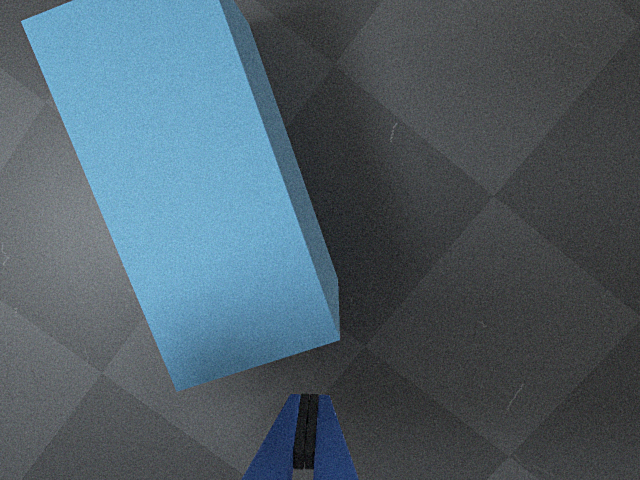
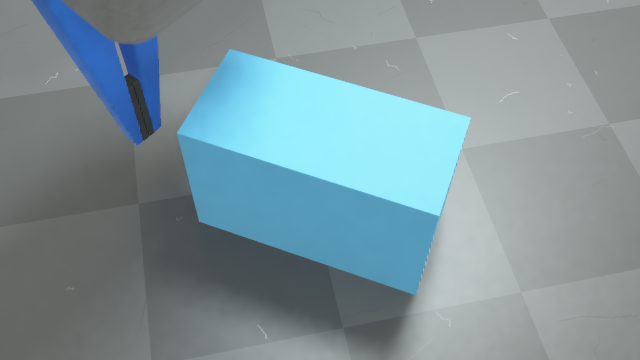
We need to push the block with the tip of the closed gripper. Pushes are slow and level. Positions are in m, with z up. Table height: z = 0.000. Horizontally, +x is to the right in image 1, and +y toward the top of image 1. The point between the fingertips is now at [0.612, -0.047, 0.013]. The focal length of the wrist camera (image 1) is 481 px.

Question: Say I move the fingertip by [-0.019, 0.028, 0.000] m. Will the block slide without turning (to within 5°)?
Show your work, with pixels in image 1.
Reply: The push goes from [309, 401] to [229, 289].
In image 1, it goes mostly up.
The center of mass is at [217, 181]. Projected to the push's height, it's at [226, 179].
The push's line passes left of the center of mass.
Pushing up, left of the center of mass, turns it clockwise.
Answer: No.

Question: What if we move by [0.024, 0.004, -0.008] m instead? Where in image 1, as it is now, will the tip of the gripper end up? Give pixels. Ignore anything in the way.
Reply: [402, 373]

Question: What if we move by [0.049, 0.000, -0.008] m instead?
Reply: [500, 388]

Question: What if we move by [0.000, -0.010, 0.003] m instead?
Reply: [309, 447]

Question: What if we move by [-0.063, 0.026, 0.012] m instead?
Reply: [14, 313]
